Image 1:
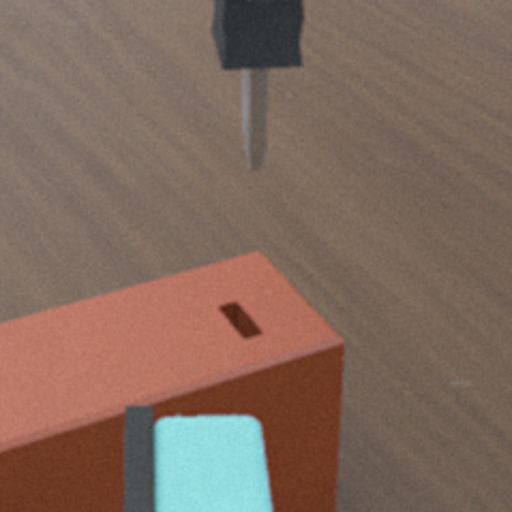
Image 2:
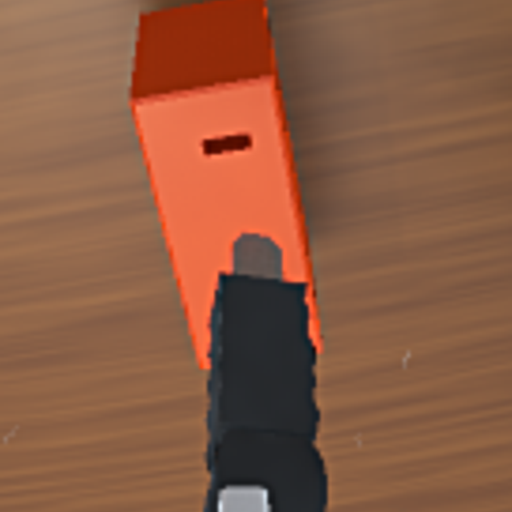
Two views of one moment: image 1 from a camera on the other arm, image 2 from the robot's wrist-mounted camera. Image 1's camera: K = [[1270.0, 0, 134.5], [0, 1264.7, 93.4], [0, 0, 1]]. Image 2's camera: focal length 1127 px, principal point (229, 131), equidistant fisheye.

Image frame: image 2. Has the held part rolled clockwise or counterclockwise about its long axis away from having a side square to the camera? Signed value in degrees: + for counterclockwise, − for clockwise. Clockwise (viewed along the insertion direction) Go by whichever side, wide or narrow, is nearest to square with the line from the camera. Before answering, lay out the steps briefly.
Across its tip, its midline runs from (243, 235) to (267, 238)
Square to the camera, that would run from (242, 237) to (267, 236)
So it's rolled about 12° clockwise
Answer: -12

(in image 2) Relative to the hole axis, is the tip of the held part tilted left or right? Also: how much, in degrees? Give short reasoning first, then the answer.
Tip at (255, 236)
50 mm back along its center line: (262, 466)
If it were straight, that would be at (269, 469)
The difference has a component of 7.3 px left
At about 8.03 px/mm, that's 7.3 / 8.03 = 0.9 mm
Its back end leans asin(0.9 / 50) = 1° that way, so its tip points right
Answer: Right, 1°

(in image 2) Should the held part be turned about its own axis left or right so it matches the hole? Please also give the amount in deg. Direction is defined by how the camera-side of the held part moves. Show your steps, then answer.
Across its tip, its midline runs from (243, 235) to (267, 238)
Matched to the hole, that would run from (243, 238) to (267, 234)
So it's rolled about 20° right
Answer: Left, 20°

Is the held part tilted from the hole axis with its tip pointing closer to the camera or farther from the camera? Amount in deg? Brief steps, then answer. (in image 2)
If it were straight, the held part would be seen about 36° from end-on
It's seen about 35° from end-on
Its back end leans 36 - 35 = 1° closer to the camera, so its tip points farther from the camera
Answer: Farther, 1°
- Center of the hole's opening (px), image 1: (240, 319)
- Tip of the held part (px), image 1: (253, 164)
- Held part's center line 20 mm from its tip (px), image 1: (255, 29)
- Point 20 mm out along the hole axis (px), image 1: (241, 207)
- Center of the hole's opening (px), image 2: (227, 144)
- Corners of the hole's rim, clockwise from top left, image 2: (200, 140), (250, 132), (253, 148), (204, 156)
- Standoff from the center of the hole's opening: 29.3 mm
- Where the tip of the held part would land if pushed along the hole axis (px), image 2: (249, 142)
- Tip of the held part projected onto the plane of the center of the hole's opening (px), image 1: (251, 335)

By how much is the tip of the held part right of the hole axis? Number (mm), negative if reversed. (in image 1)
1.6

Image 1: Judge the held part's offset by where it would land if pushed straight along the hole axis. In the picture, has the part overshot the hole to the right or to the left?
It has overshot to the right.
